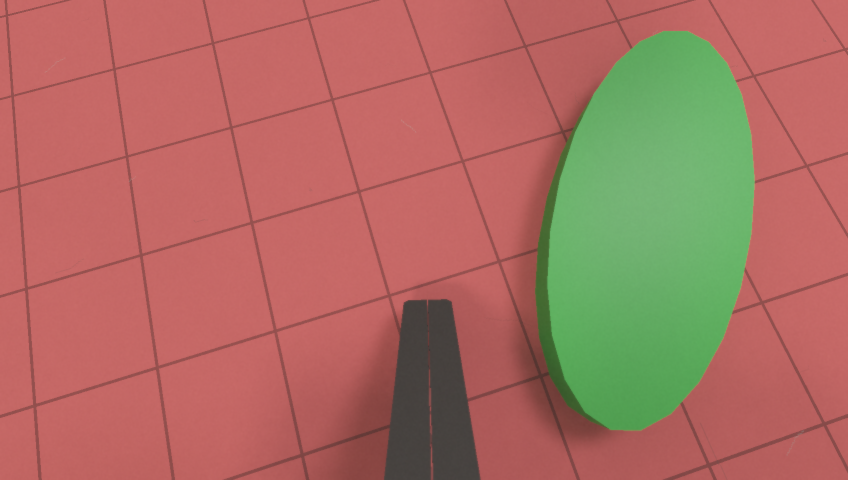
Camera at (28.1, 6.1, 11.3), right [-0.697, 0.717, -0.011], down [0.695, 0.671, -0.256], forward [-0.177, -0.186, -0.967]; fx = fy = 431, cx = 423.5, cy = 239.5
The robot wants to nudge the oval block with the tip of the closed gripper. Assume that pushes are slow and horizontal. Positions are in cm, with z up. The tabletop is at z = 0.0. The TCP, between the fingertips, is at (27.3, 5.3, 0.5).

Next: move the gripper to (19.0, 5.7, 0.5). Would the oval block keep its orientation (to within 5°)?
No.
